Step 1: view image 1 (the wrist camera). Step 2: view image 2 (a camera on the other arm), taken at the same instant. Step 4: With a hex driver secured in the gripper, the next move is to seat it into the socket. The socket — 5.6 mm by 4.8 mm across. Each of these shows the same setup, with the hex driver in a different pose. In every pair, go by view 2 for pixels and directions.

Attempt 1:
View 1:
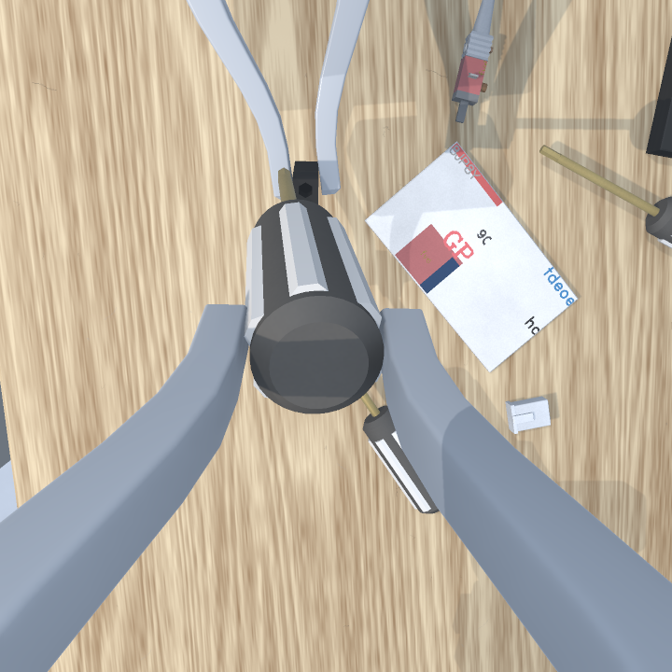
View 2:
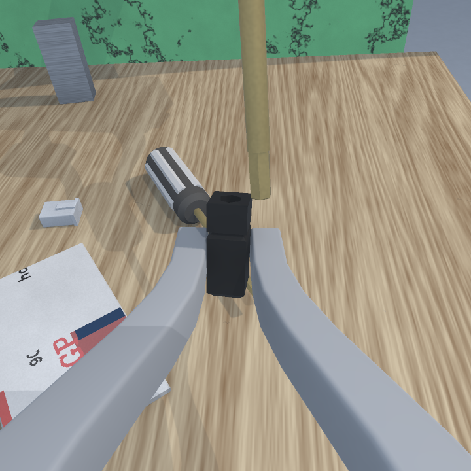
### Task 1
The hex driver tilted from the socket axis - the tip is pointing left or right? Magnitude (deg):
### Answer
right, 6 deg
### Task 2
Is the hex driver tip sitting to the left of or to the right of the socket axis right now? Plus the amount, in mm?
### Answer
right, 6.7 mm
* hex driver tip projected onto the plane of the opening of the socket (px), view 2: (260, 210)

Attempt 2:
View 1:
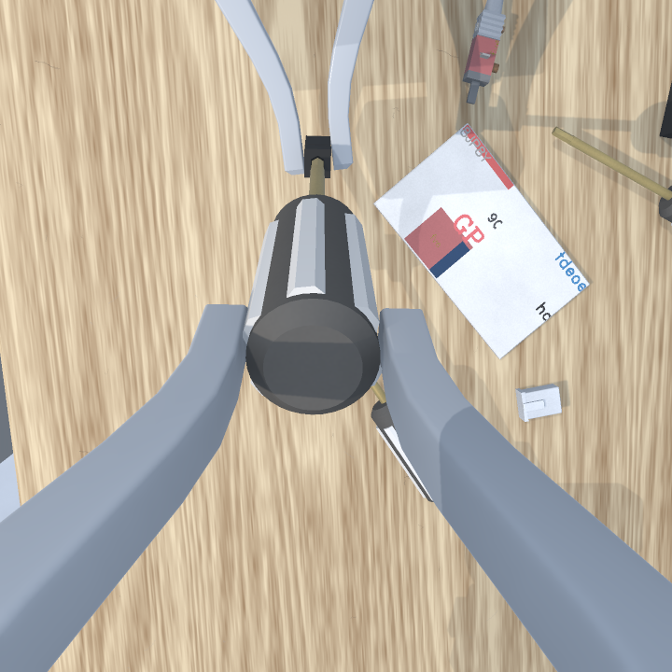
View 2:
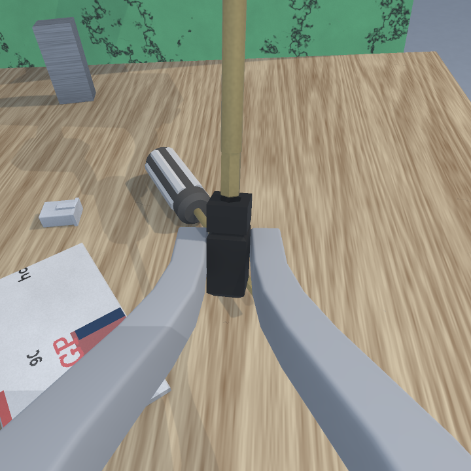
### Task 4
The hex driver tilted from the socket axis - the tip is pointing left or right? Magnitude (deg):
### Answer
0 deg
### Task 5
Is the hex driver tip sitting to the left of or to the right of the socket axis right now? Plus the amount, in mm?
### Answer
0.0 mm
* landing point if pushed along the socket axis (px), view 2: (230, 198)

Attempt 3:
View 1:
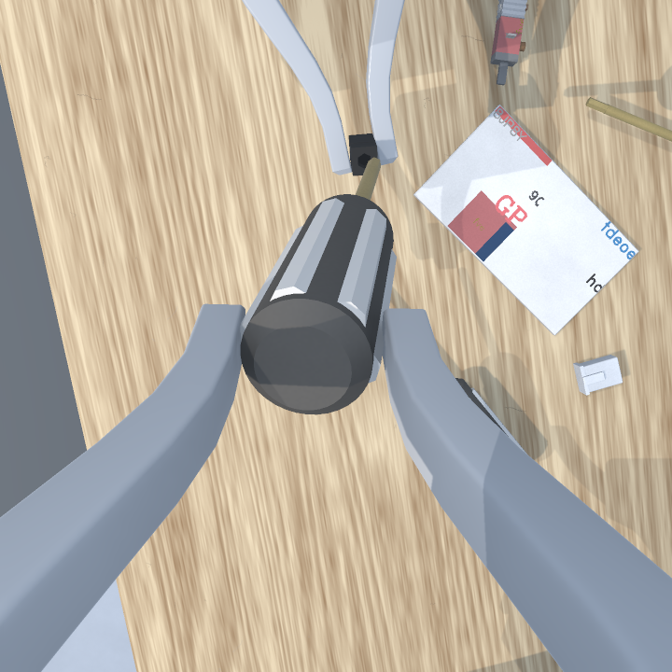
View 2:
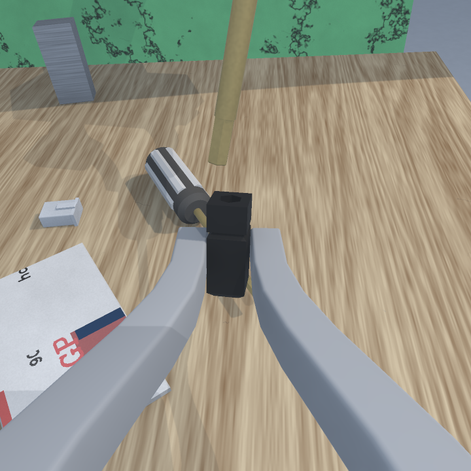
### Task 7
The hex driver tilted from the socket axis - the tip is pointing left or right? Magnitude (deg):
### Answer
left, 9 deg
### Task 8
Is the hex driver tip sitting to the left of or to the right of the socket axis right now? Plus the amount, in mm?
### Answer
left, 3.0 mm
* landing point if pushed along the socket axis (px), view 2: (216, 199)

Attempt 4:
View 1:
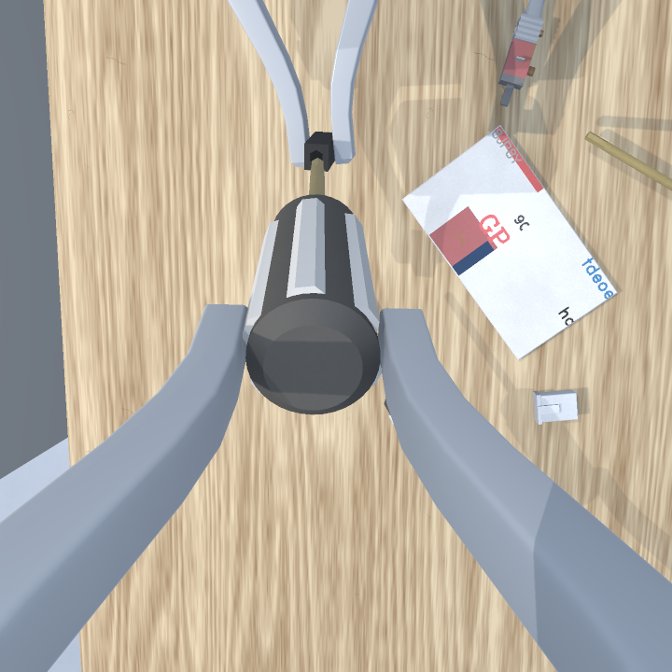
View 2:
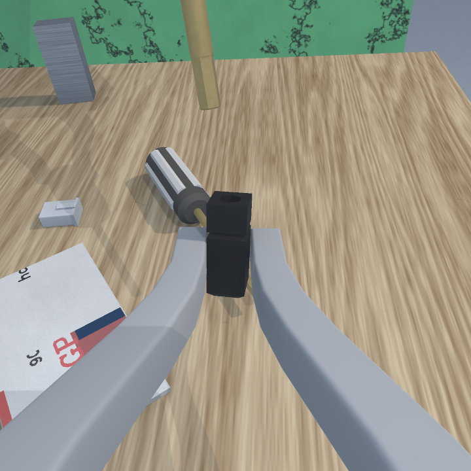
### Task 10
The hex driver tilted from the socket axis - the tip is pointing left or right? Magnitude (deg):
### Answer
right, 10 deg
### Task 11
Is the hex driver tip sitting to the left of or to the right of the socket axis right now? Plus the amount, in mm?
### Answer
left, 4.5 mm
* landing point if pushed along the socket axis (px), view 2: (210, 201)

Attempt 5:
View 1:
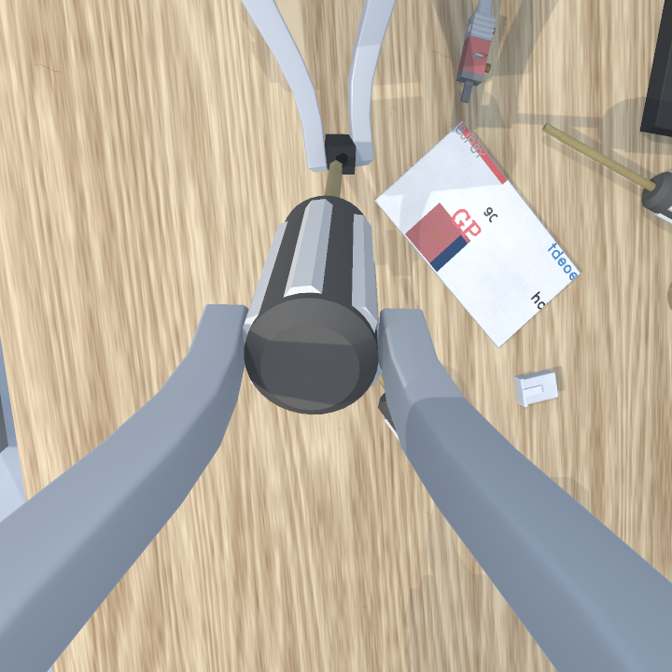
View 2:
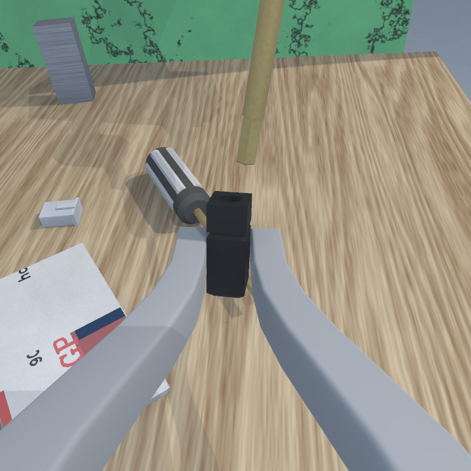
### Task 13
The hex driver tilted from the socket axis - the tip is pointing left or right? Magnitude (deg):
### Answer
left, 7 deg
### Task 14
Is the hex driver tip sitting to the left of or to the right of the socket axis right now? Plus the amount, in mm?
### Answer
right, 3.2 mm
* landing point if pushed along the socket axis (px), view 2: (244, 199)

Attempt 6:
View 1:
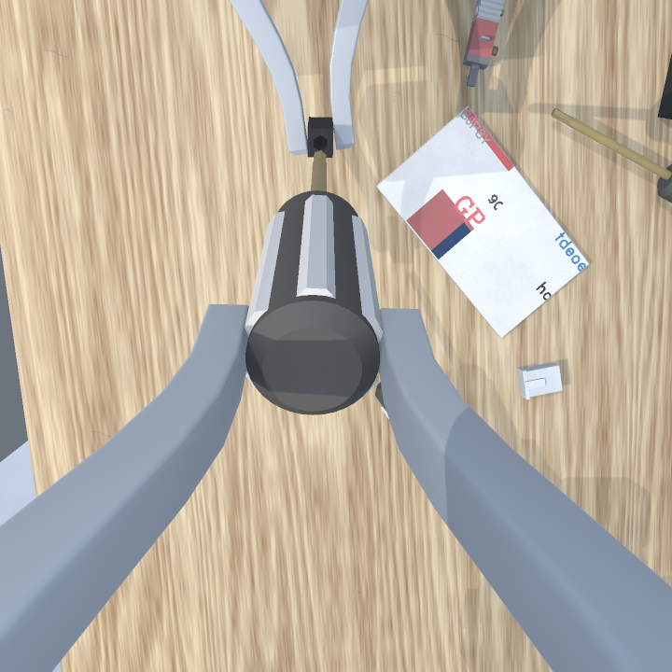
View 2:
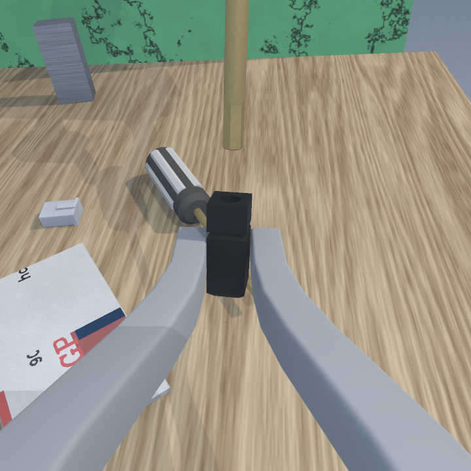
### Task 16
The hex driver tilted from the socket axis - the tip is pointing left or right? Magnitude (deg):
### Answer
0 deg
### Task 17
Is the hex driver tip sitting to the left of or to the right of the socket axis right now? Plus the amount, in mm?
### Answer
right, 0.4 mm
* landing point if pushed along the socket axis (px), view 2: (231, 195)
